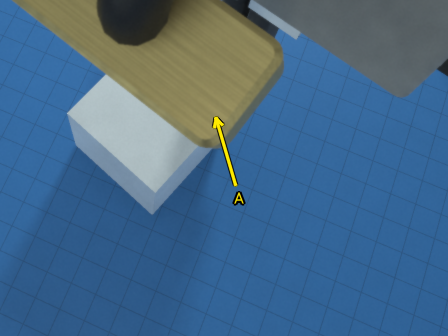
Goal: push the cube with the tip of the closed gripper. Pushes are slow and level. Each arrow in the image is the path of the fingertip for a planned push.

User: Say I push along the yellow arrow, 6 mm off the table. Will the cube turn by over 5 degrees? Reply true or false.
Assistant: true
